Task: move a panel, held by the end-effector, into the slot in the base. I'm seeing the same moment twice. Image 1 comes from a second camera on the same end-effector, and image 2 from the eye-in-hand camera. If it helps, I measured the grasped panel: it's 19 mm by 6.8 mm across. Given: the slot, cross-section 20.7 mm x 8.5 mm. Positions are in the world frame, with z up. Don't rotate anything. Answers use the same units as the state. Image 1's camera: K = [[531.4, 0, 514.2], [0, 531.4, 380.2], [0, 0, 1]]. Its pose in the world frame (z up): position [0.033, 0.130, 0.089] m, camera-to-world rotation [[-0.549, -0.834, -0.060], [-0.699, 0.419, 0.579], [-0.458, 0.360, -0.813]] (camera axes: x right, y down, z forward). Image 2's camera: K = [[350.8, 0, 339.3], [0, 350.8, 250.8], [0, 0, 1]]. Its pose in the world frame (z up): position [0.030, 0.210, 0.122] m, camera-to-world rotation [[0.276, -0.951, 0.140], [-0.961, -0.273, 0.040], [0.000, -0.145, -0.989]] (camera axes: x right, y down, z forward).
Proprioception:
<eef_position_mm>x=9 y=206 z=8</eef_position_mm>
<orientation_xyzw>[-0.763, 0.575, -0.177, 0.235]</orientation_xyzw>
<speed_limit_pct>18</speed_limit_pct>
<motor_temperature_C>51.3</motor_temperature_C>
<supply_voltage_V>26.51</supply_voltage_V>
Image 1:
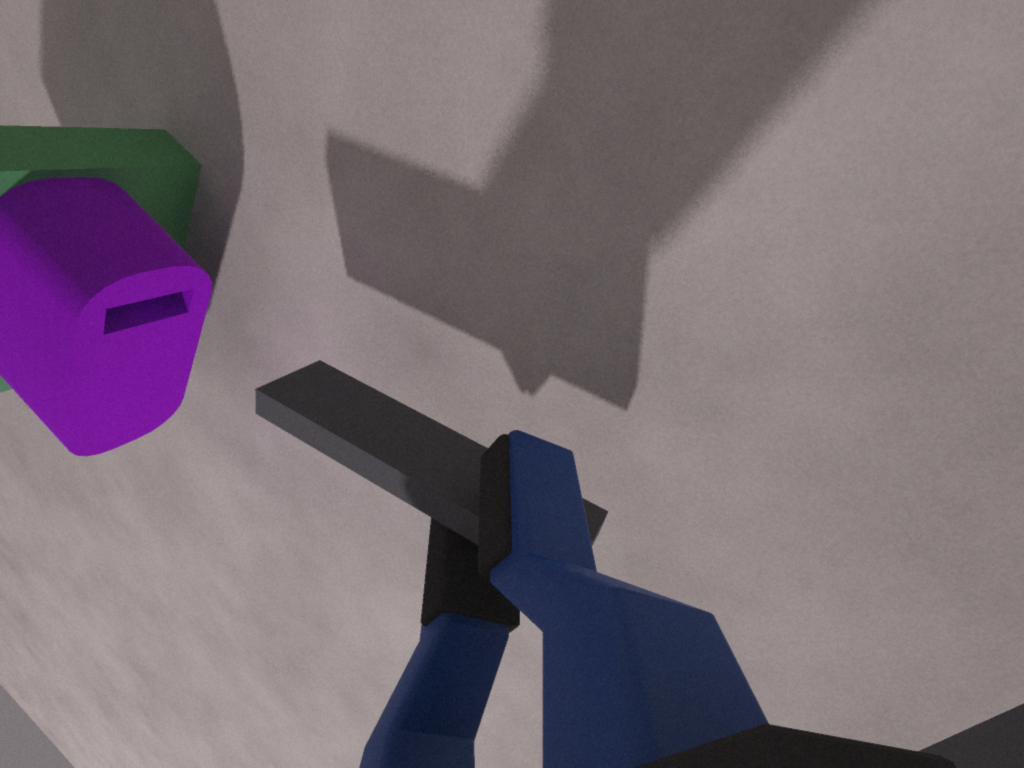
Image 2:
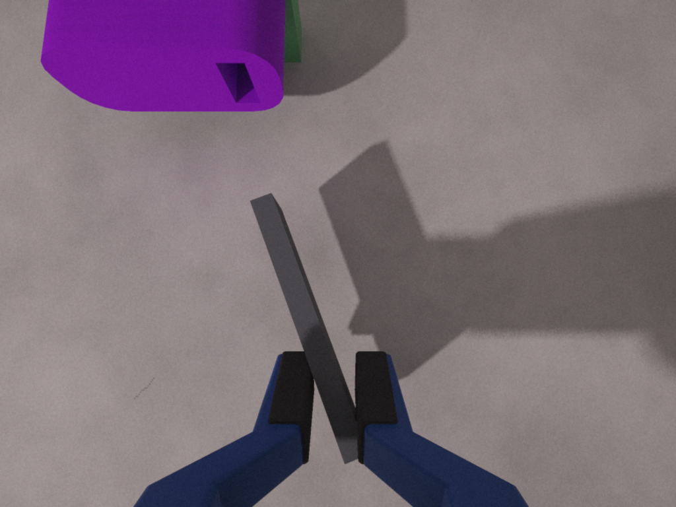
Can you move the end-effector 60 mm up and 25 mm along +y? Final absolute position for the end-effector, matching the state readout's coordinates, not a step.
x=9 y=231 z=68
